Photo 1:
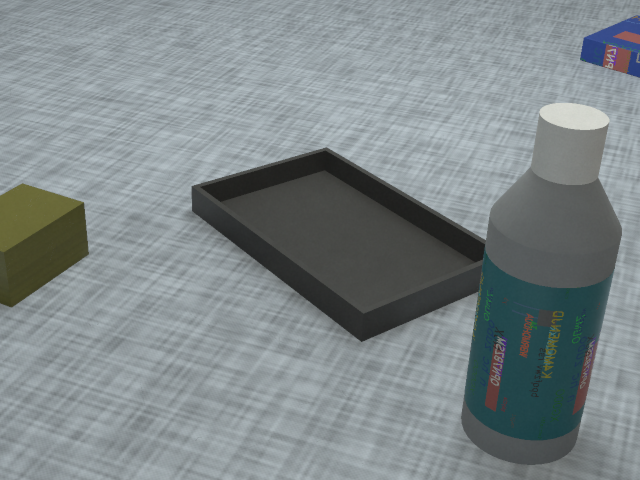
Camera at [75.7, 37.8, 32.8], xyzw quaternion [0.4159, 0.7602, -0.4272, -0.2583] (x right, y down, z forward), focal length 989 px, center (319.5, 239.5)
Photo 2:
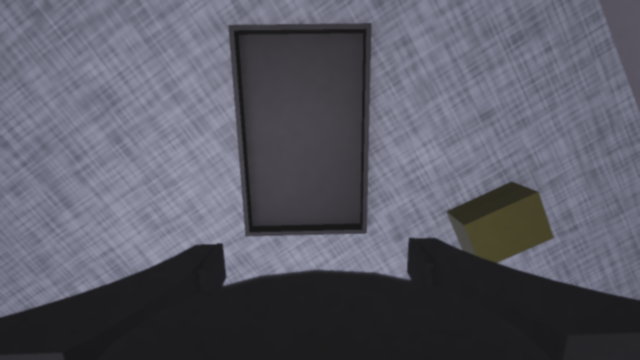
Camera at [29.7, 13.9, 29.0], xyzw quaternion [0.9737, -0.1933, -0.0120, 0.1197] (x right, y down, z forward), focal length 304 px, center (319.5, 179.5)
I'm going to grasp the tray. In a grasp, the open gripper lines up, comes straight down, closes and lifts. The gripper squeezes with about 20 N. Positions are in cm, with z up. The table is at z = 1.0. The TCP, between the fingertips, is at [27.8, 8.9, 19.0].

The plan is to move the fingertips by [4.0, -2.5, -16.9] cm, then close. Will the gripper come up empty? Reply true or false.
false

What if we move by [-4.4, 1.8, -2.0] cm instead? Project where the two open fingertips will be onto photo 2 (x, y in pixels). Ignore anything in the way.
[123, 238] and [280, 233]
